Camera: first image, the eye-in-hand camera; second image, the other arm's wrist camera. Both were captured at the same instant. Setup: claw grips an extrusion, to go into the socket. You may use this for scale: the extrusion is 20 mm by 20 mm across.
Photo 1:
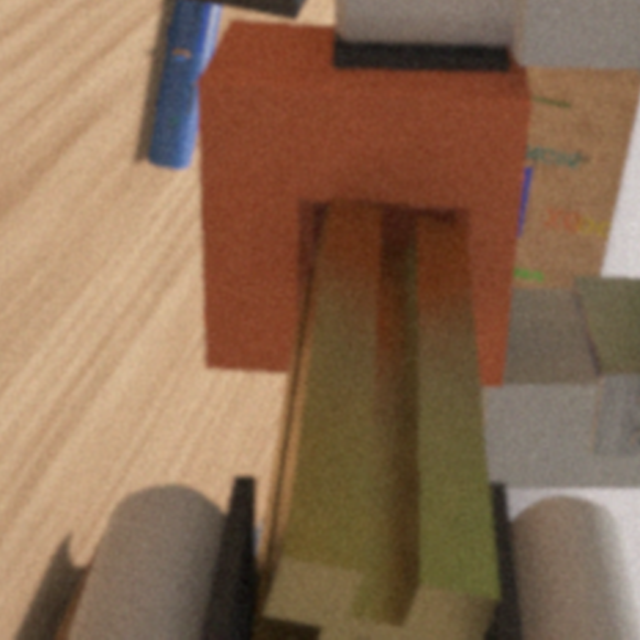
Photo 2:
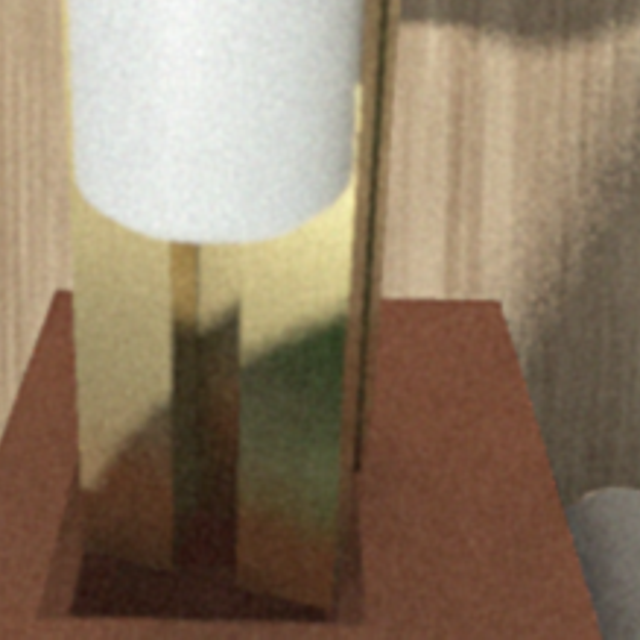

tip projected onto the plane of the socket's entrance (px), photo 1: (381, 261)
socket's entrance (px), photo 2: (214, 487)
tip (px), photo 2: (240, 473)
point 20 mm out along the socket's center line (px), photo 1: (369, 376)
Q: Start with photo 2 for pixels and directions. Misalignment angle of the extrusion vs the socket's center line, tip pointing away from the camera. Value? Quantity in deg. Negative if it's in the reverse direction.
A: 2
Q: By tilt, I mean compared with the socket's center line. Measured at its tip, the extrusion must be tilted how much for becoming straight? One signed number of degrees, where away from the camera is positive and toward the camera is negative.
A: -2°
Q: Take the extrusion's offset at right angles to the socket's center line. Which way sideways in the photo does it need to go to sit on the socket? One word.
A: left
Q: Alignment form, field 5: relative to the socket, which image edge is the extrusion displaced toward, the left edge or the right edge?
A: Right edge
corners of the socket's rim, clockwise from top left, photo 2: (115, 396), (331, 401), (339, 601), (67, 596)
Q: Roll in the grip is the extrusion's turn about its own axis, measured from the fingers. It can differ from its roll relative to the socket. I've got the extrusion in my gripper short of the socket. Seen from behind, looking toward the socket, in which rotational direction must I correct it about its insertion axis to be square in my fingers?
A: Counter-clockwise
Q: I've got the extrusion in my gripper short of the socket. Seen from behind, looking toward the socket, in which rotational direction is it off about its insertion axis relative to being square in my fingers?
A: Clockwise
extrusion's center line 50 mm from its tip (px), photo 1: (365, 606)
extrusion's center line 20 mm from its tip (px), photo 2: (244, 277)
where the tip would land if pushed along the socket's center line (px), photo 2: (240, 488)
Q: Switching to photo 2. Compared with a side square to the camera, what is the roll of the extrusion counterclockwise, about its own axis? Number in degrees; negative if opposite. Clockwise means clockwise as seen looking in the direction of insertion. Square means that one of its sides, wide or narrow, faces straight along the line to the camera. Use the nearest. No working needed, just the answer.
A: -15
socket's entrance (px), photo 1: (380, 273)
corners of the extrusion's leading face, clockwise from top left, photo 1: (331, 195), (466, 228), (427, 336), (298, 307)
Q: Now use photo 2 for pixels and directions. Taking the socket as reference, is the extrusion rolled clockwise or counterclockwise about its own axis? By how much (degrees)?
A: clockwise, 13°
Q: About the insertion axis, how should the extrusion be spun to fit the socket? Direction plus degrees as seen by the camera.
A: CCW 13°
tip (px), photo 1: (381, 268)
